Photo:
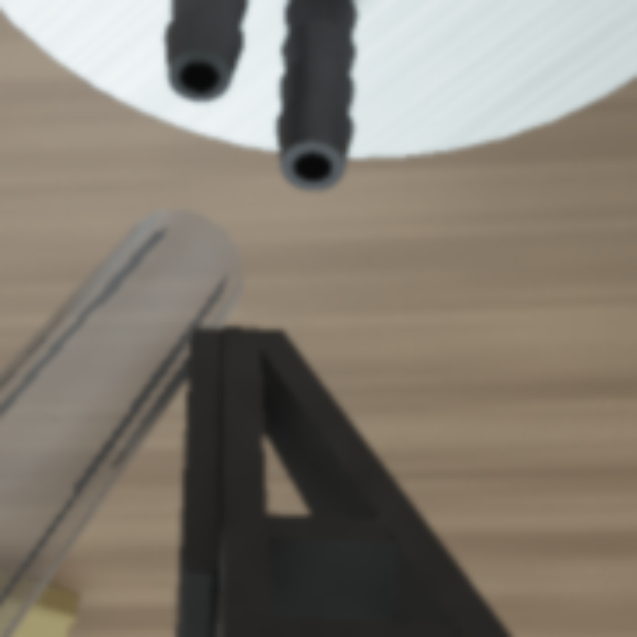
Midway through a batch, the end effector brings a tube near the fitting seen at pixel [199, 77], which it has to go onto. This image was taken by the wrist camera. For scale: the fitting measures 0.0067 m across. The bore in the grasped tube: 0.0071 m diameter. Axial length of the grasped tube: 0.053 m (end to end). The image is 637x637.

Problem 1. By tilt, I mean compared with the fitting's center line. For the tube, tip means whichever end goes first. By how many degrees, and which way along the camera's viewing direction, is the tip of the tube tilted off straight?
22° away from the camera

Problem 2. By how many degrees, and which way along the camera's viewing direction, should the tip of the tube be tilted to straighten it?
22° toward the camera

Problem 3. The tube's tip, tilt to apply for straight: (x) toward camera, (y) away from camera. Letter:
x

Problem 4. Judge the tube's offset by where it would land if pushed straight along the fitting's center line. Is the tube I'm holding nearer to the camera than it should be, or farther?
It's farther than it should be.

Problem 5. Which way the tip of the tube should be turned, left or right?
It should be turned to the left.

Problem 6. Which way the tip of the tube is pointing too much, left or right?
It points too much to the right.
